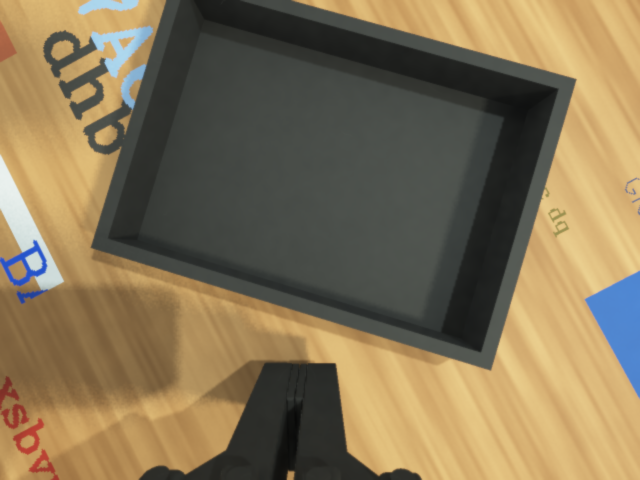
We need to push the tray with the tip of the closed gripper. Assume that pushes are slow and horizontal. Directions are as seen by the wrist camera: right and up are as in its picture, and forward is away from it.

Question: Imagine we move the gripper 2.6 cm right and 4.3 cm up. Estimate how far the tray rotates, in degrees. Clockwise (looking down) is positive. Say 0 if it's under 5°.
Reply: -23

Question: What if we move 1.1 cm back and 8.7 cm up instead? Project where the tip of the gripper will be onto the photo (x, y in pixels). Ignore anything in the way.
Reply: (298, 97)

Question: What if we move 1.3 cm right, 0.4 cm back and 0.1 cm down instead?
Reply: (342, 405)
